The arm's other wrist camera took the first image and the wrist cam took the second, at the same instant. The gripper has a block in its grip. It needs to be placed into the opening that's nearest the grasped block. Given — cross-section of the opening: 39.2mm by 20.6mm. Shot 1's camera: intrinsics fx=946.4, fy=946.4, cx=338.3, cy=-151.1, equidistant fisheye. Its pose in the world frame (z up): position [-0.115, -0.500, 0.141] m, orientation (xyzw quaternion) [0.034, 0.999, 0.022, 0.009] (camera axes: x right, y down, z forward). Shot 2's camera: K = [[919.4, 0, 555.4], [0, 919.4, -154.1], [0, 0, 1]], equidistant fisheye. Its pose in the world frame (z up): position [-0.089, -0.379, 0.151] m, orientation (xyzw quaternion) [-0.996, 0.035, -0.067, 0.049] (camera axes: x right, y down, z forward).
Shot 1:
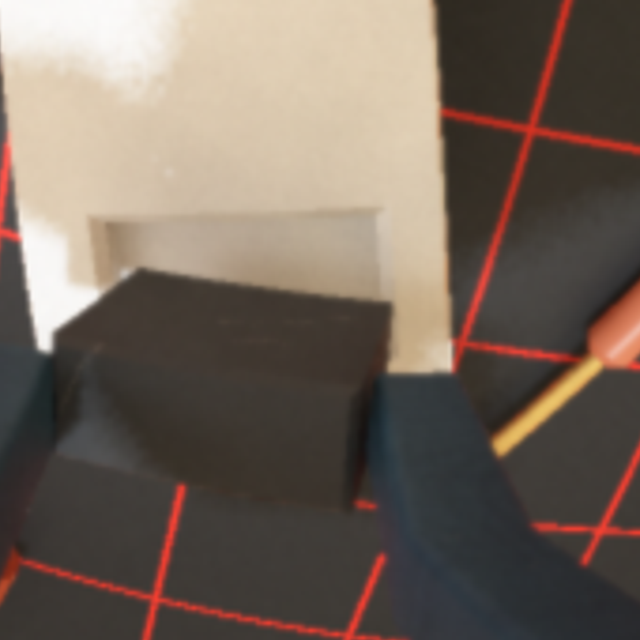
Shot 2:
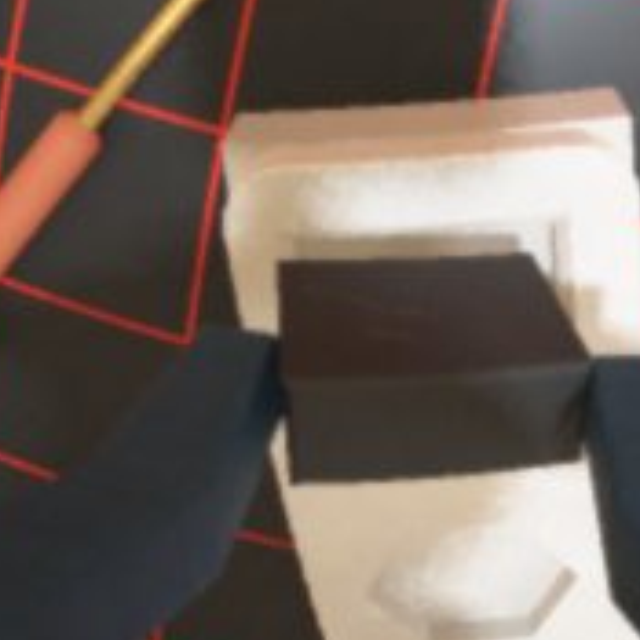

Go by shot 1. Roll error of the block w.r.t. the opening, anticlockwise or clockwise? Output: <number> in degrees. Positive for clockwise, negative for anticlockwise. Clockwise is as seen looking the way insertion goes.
+7
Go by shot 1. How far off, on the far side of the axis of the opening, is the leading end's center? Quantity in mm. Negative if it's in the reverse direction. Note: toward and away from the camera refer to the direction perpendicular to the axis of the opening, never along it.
+2.6
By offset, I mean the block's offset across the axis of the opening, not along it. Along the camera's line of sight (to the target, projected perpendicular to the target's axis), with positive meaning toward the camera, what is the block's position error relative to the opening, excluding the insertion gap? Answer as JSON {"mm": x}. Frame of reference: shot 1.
{"mm": -2.6}
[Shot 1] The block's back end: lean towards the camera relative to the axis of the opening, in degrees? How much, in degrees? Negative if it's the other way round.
+1
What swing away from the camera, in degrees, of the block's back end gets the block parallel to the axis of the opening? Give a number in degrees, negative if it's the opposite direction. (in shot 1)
+1
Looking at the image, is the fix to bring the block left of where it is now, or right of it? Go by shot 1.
The fix is to bring it left.
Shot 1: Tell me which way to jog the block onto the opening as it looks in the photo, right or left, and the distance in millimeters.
Left, 4.2 millimeters
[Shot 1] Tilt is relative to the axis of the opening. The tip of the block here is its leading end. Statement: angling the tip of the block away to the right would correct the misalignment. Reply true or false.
false
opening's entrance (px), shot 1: (242, 292)
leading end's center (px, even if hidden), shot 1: (261, 339)
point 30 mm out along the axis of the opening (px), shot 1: (211, 390)
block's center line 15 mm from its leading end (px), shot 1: (230, 382)
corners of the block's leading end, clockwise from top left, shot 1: (148, 272), (386, 306), (378, 401), (146, 364)
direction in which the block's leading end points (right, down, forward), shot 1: [0.17, 0.13, 0.98]
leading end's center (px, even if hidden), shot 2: (404, 304)
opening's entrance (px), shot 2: (429, 299)
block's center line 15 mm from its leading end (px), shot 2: (421, 365)
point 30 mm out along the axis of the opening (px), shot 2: (433, 412)
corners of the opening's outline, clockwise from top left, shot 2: (289, 245), (556, 226), (564, 343), (309, 362)
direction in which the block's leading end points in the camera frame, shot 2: [-0.28, -0.07, 0.96]
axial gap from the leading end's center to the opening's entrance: 8.1 mm
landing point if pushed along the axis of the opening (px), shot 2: (405, 278)
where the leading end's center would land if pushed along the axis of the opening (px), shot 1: (267, 315)
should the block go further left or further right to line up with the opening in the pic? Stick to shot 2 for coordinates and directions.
further right
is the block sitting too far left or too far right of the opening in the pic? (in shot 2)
too far left
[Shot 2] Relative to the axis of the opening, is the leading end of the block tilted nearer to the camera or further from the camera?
nearer
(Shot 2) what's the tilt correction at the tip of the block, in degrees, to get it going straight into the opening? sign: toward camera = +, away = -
-3°
